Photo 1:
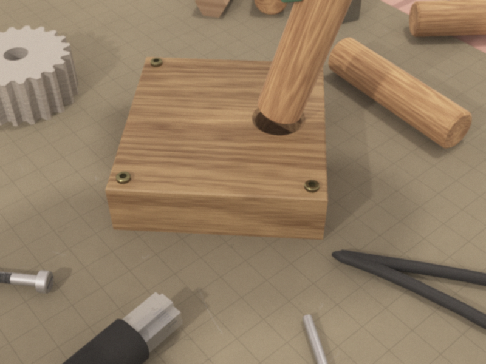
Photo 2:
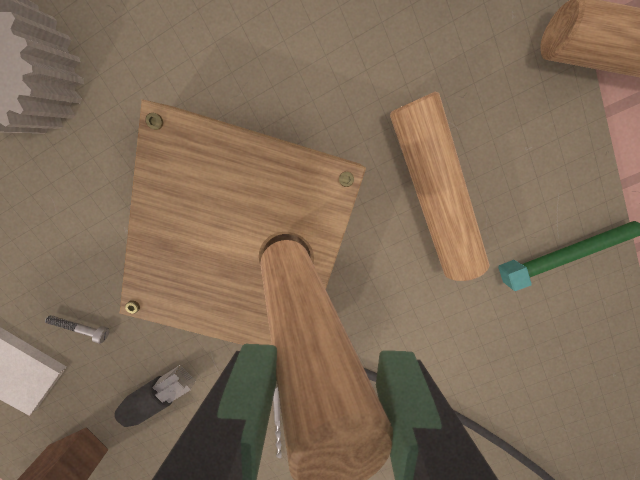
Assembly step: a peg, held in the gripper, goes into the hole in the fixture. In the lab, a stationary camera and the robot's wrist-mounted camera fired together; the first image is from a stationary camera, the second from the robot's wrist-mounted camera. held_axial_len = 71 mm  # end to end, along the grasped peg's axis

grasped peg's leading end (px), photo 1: (278,110)
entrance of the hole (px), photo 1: (278,118)
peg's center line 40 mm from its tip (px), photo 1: (313,23)
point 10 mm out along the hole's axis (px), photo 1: (279,97)
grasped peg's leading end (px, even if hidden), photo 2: (285,261)
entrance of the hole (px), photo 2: (286,258)
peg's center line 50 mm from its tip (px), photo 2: (315,361)
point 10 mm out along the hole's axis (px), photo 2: (282,268)
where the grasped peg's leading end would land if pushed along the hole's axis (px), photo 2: (286,257)
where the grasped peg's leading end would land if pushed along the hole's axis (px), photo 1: (278,118)

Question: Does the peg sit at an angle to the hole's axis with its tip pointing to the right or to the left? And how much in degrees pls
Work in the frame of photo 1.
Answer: left, 16 degrees

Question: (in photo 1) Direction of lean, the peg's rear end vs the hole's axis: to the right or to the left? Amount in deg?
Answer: right, 16 degrees

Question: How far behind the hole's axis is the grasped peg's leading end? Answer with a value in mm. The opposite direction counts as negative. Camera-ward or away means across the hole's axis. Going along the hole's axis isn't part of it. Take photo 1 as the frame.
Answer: 0

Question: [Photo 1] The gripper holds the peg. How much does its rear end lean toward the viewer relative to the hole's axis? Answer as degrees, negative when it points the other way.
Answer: 1
